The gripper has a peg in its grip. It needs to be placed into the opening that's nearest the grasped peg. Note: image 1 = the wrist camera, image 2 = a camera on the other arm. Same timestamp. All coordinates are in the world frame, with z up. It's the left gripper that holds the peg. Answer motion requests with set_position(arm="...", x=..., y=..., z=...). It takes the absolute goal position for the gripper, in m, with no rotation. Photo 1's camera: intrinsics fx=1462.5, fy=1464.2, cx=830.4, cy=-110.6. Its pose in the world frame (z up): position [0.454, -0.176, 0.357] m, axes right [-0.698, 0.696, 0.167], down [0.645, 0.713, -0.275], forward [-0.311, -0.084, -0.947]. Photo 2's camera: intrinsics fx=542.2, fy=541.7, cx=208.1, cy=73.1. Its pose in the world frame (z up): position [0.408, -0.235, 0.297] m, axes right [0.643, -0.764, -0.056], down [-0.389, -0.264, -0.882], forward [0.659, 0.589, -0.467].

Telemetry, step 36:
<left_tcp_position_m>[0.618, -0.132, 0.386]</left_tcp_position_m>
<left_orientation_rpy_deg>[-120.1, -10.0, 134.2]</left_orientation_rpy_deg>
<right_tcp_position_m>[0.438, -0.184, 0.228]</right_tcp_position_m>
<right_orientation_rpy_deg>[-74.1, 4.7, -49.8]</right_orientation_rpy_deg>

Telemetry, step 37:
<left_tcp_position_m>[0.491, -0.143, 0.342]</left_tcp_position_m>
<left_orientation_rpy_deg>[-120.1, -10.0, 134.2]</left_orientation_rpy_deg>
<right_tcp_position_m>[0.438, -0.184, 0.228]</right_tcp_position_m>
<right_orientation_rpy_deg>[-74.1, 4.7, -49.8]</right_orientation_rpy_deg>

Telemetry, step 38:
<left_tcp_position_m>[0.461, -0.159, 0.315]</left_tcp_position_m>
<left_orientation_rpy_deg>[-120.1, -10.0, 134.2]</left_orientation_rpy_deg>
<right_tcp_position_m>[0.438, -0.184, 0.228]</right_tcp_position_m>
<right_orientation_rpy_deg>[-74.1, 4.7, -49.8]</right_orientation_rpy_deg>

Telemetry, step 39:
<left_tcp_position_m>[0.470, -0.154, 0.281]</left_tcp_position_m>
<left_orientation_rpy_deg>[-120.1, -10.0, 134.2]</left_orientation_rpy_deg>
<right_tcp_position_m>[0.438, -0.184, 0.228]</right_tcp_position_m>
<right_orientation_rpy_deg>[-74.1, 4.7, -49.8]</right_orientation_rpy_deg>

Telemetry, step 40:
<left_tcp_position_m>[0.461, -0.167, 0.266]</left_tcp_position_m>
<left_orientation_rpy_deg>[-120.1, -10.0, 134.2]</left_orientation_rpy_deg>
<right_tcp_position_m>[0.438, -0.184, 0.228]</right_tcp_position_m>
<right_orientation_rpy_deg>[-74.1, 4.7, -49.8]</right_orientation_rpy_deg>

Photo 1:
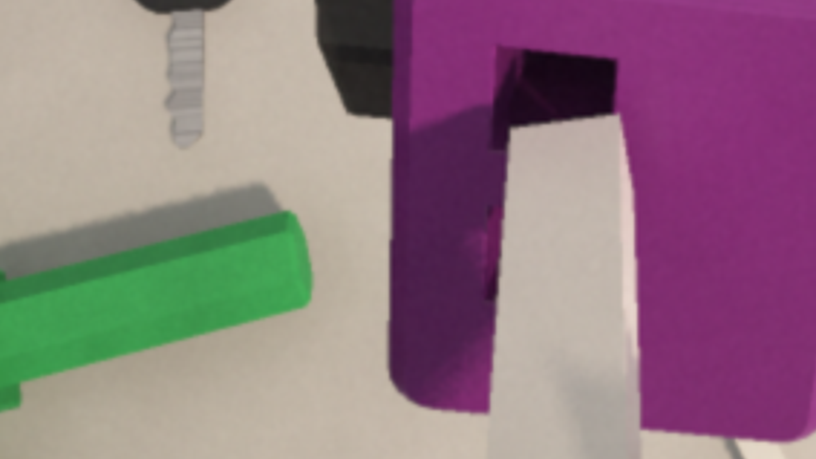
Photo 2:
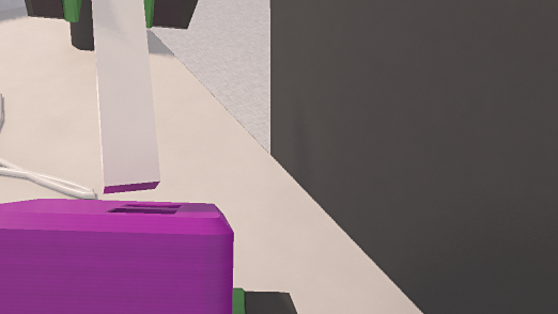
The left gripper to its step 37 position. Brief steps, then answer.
Now at [0.461, -0.167, 0.266]
Move by [0.030, 0.024, 0.076]
x: 0.461 + 0.030 = 0.491
y: -0.167 + 0.024 = -0.143
z: 0.266 + 0.076 = 0.342
Answer: set_position(arm="left", x=0.491, y=-0.143, z=0.342)
